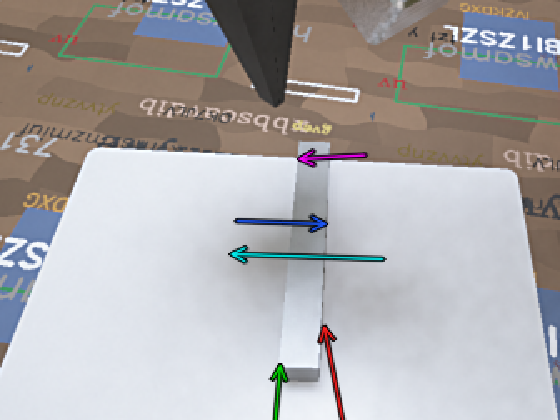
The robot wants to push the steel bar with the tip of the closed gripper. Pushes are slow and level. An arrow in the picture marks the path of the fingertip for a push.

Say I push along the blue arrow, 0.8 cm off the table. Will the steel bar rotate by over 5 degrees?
Yes.
